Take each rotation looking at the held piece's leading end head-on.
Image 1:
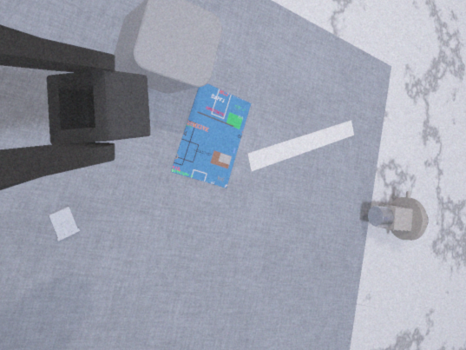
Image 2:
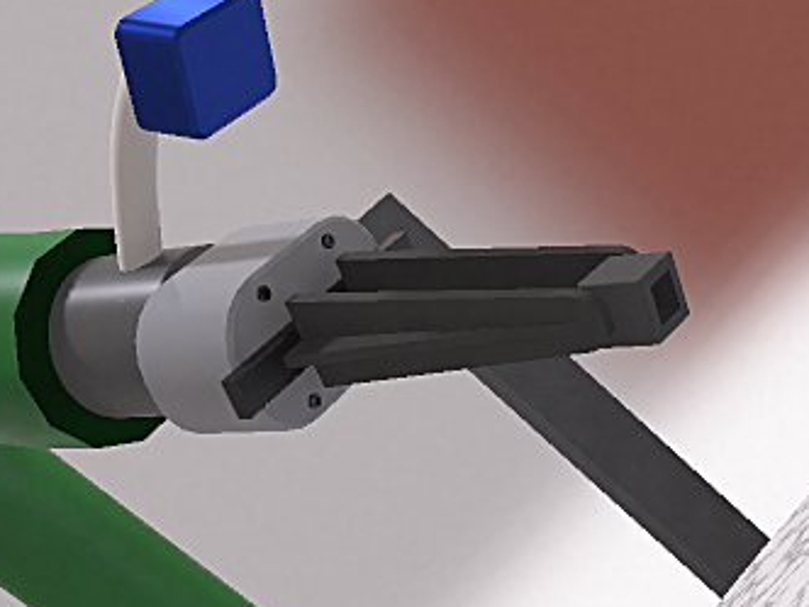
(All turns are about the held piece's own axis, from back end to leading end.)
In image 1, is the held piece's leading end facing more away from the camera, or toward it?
away

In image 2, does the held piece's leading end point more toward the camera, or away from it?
toward

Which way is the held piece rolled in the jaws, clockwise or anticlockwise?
clockwise

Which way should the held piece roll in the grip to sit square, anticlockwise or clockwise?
anticlockwise
